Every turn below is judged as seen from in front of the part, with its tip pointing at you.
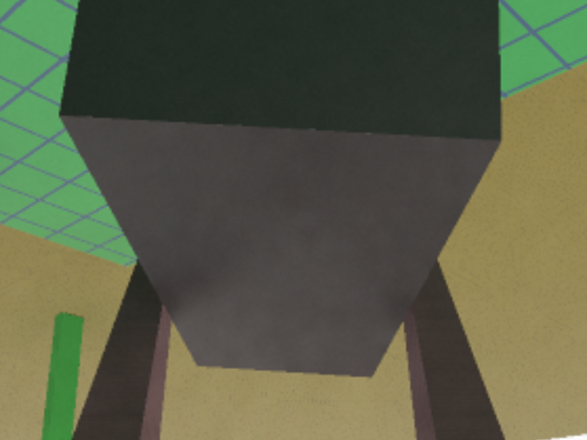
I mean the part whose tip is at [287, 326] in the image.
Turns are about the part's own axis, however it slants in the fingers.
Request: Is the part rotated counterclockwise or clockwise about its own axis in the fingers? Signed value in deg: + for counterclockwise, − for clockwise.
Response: 4
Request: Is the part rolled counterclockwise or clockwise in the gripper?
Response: Counterclockwise
